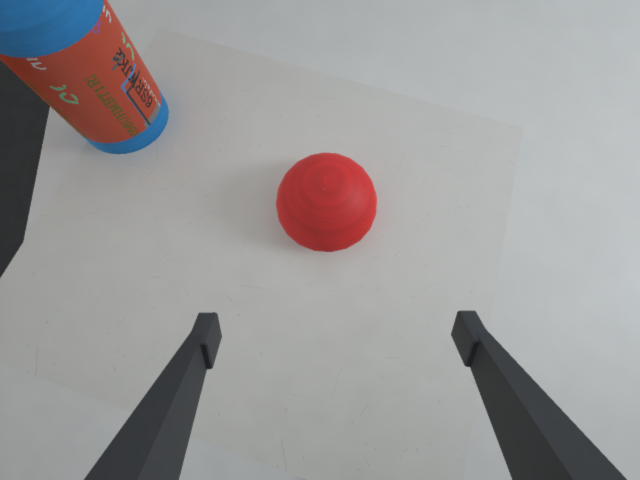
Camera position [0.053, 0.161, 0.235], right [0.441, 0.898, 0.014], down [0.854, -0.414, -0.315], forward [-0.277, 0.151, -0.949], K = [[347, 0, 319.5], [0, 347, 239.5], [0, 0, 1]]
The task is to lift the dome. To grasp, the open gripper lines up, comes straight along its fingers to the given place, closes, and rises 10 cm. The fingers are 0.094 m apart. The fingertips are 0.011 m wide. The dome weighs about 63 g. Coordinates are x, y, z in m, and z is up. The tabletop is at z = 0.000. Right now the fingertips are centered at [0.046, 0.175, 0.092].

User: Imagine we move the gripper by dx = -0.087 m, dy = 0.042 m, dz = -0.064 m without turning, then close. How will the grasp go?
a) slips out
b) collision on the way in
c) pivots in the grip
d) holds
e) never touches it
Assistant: a

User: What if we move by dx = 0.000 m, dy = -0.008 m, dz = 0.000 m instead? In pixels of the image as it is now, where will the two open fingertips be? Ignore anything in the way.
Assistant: [201, 333] and [437, 331]

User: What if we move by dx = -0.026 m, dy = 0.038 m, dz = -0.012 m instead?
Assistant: [281, 239] and [480, 238]
